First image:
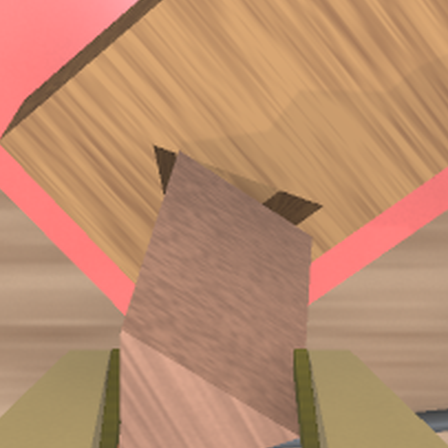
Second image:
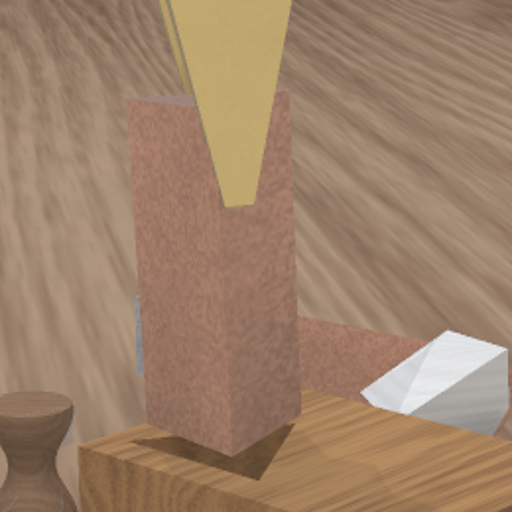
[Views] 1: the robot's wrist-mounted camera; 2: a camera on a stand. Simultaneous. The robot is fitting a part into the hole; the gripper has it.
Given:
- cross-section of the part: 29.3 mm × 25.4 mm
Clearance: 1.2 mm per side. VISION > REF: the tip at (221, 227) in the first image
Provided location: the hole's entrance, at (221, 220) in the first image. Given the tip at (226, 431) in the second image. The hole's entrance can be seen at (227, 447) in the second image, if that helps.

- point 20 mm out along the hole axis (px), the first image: (215, 268)
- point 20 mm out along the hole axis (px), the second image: (226, 343)
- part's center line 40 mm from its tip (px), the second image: (216, 216)
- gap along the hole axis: 3.3 mm
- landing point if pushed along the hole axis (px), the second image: (227, 447)
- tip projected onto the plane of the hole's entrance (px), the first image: (222, 220)
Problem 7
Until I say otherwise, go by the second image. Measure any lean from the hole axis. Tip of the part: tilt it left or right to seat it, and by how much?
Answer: Left by 2°
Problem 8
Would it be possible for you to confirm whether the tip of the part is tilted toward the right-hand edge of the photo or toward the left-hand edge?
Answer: It is tilted toward the right-hand edge.
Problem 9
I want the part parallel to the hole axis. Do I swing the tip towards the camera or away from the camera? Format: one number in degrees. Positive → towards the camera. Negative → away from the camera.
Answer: -2
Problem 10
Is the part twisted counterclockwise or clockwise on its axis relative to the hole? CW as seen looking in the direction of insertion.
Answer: clockwise
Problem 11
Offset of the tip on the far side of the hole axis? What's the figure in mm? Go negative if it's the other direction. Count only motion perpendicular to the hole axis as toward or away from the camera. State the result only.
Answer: -0.1
